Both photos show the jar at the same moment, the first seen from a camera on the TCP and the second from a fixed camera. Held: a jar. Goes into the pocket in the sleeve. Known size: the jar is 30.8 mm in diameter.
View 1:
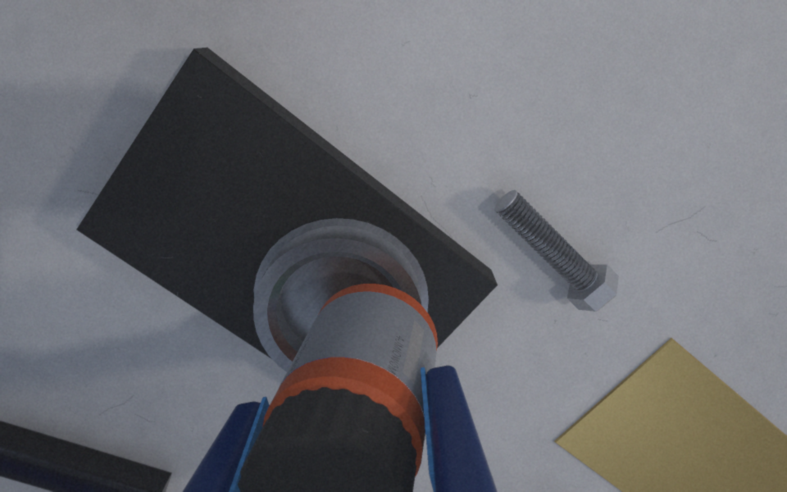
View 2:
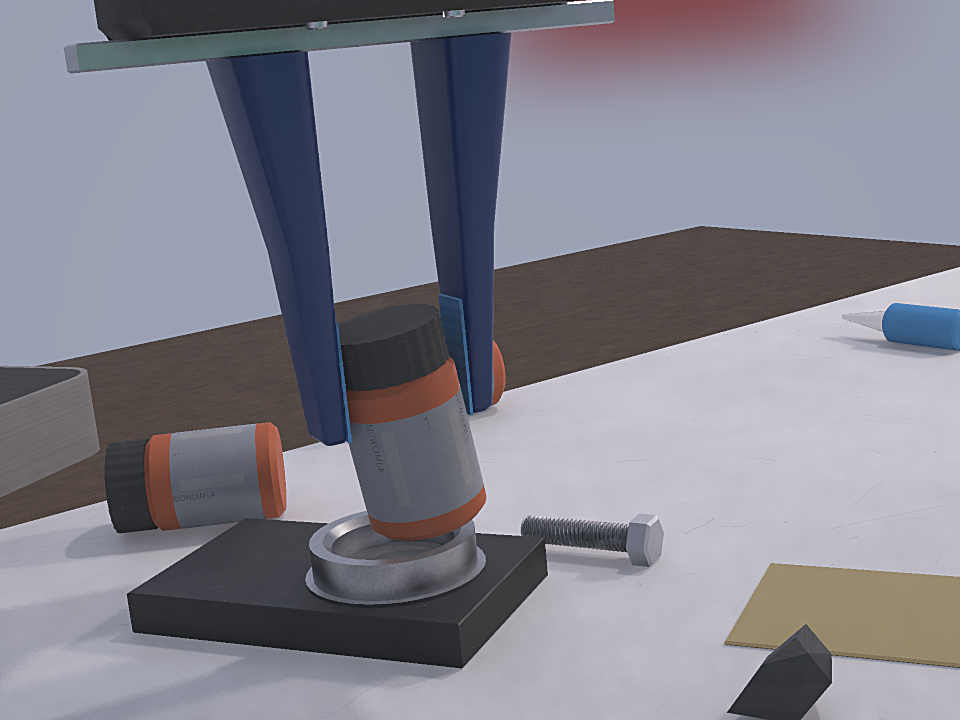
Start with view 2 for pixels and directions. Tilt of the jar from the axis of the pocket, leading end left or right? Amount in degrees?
right, 8 deg
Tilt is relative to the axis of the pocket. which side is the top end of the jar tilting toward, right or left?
left
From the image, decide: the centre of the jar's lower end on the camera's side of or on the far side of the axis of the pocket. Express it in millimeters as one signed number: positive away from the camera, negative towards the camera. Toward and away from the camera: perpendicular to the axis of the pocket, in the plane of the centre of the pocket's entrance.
-1.0
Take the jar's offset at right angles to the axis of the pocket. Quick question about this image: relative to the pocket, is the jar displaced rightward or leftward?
It's displaced rightward.
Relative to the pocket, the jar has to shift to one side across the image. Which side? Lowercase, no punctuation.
left
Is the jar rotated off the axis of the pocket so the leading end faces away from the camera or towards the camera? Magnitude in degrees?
away, 4 deg
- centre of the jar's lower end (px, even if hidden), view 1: (376, 335)
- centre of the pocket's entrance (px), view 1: (338, 317)
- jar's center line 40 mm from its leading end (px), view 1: (340, 448)
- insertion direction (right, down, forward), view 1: [0.00, -0.35, 0.94]
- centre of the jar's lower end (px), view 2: (430, 516)
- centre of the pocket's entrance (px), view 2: (392, 533)
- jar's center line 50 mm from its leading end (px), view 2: (383, 335)
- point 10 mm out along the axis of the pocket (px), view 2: (387, 497)
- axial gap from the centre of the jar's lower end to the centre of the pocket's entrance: 3.8 mm
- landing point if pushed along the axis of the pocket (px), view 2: (431, 530)
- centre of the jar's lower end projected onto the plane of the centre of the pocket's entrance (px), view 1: (377, 327)
